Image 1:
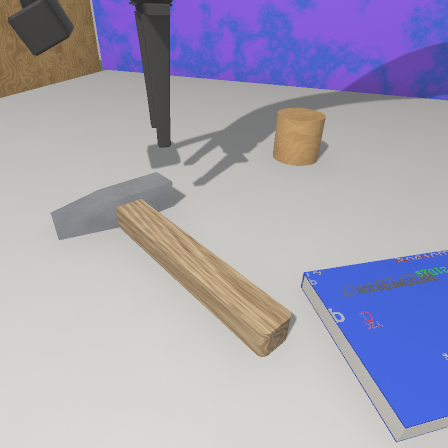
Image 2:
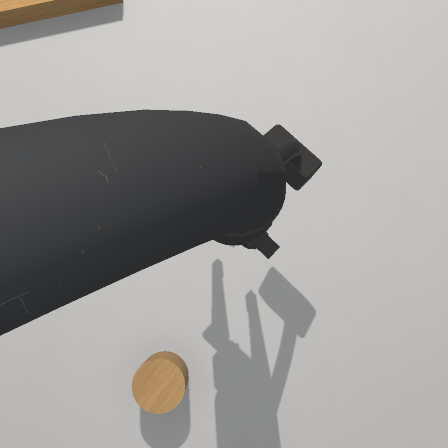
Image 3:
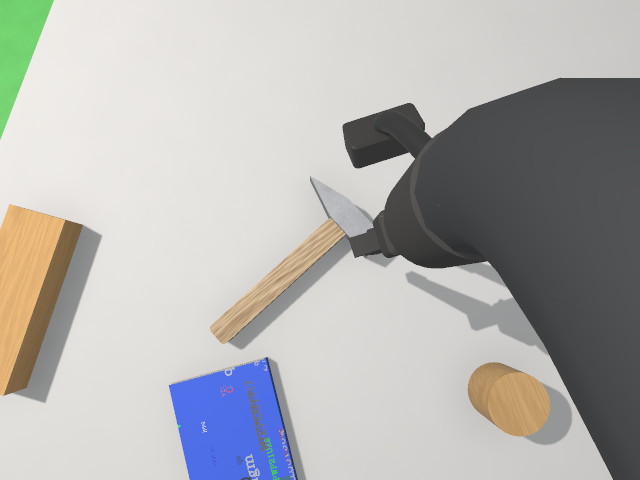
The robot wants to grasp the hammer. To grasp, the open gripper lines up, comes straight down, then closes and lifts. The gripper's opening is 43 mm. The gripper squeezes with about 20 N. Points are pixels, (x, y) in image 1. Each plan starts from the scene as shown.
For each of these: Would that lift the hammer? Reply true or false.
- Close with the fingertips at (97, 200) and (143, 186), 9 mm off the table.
false
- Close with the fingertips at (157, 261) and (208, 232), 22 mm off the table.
false
